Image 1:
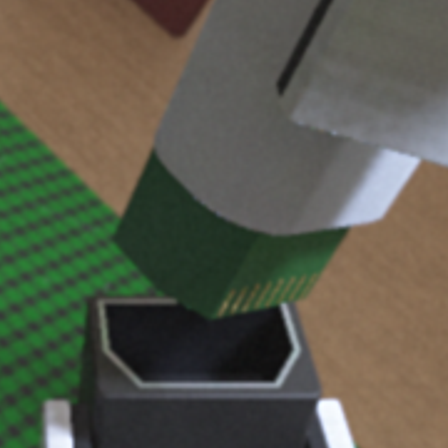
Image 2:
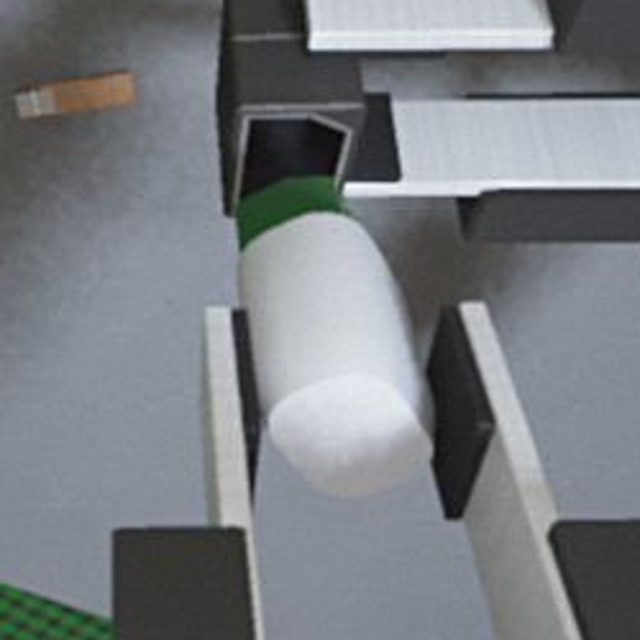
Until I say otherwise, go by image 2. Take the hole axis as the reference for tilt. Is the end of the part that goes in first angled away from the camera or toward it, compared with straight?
away
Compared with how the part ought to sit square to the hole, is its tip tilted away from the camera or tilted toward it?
Away from the camera
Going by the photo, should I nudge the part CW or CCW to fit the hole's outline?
Nudge it 32° CW.
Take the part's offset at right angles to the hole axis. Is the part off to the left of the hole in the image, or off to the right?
It's off to the right.
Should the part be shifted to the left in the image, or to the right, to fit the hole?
It should be shifted to the left.
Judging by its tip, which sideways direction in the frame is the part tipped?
Left
